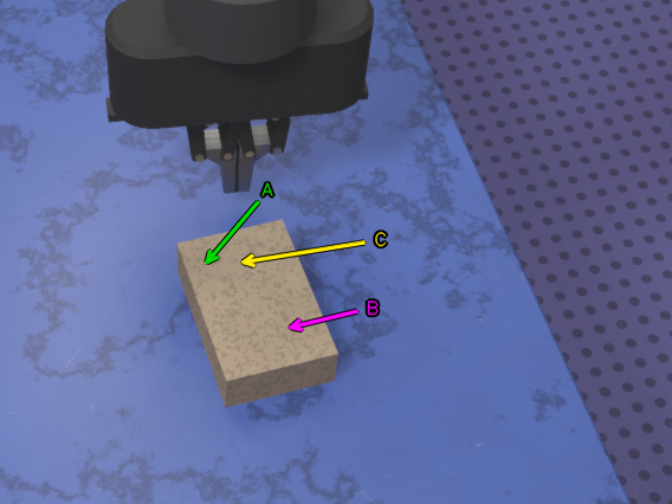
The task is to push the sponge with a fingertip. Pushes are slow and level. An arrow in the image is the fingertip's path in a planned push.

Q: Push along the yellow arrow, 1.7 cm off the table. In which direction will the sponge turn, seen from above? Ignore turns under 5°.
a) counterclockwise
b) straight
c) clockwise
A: a
